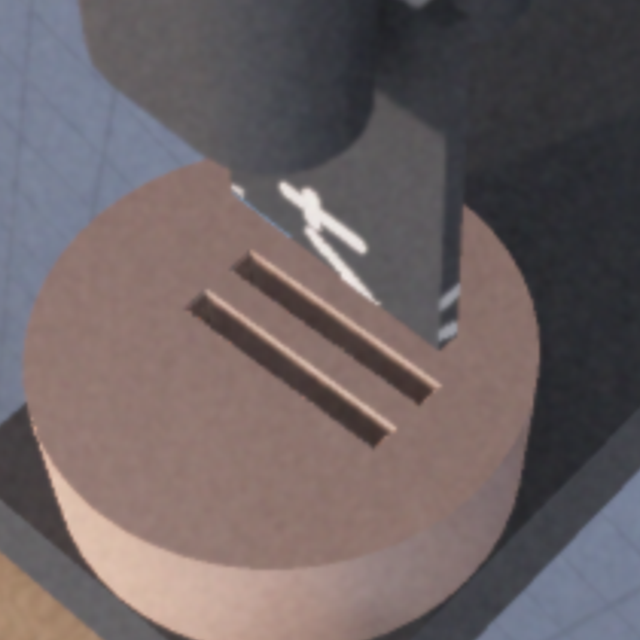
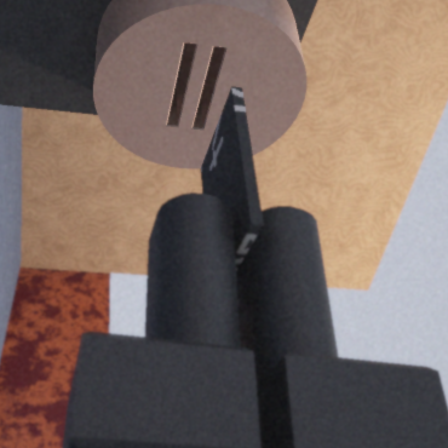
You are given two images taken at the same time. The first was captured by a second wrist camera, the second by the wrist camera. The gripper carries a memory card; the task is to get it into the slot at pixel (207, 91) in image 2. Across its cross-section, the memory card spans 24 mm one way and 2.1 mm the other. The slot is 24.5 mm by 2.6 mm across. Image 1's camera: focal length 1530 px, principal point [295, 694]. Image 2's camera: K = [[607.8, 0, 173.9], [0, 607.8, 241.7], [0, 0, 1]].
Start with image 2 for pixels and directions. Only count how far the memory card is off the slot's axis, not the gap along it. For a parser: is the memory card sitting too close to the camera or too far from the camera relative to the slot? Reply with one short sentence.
It is too close to the camera.

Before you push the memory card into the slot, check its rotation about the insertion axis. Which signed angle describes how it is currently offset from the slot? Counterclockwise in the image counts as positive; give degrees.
-3°

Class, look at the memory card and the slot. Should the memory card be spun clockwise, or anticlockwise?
anticlockwise

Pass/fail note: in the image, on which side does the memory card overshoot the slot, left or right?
Right

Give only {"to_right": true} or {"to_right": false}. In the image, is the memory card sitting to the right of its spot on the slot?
{"to_right": true}

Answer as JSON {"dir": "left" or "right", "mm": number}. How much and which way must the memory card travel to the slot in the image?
{"dir": "left", "mm": 1.8}
